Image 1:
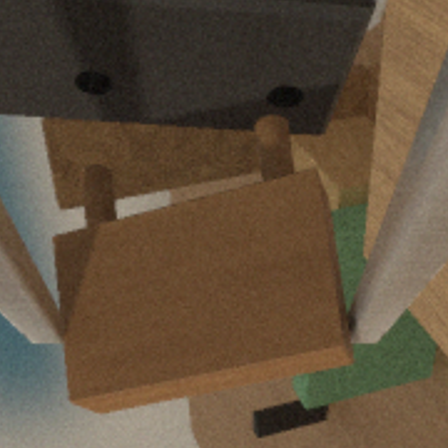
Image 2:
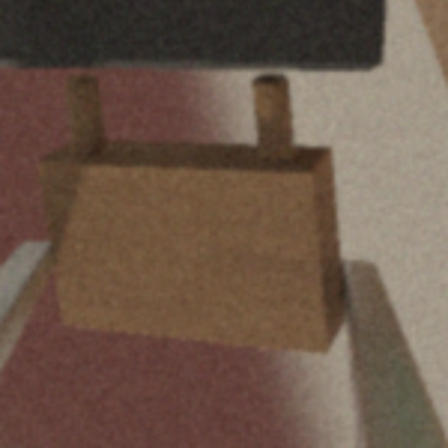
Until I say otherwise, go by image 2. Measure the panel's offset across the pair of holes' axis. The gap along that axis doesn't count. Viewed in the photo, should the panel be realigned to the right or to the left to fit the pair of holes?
Right
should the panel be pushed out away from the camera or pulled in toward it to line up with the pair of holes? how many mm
pulled in toward the camera, 5 mm
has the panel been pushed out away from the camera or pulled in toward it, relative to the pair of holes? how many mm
pushed out away from the camera, 5 mm
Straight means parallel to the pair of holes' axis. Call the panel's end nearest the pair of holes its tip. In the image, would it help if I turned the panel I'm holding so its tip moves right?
Yes
